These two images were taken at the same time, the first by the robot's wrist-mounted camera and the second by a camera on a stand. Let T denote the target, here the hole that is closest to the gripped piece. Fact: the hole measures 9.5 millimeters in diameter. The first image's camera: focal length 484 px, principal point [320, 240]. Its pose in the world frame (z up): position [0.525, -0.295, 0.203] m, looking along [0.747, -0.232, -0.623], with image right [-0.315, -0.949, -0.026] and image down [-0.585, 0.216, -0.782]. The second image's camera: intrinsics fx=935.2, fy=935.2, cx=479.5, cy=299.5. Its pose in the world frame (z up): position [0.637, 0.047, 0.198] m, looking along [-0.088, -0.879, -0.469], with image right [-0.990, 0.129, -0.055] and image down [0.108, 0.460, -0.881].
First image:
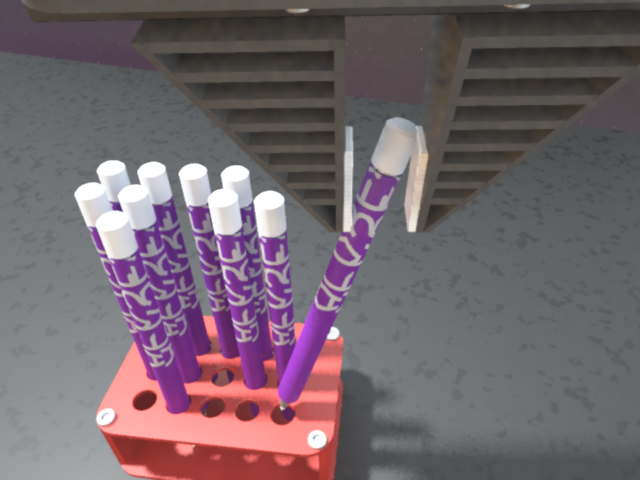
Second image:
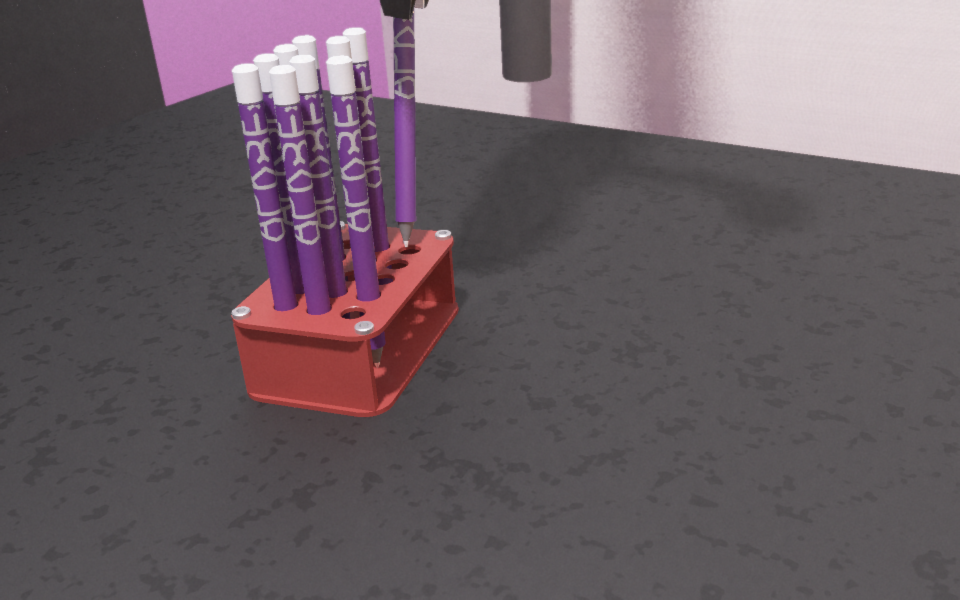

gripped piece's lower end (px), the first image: [282, 408]
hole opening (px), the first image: [282, 413]
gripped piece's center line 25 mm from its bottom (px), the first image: [298, 370]
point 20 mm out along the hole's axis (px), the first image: [278, 382]
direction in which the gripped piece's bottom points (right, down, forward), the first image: [-0.28, 0.75, 0.60]
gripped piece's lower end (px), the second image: [406, 246]
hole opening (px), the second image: [409, 249]
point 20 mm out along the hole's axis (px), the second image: [405, 205]
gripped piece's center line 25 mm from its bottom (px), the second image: [405, 186]
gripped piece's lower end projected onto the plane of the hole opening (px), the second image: [406, 249]
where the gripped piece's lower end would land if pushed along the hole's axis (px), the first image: [282, 410]

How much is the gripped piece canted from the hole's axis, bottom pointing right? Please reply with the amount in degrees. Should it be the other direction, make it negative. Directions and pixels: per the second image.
-5

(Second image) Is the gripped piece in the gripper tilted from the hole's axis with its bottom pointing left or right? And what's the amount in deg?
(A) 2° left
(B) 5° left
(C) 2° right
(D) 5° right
B

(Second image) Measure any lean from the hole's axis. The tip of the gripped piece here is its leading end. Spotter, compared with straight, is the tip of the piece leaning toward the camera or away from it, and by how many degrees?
Toward the camera, 17°

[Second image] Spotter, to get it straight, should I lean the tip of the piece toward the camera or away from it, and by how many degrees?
Away from the camera, 17°
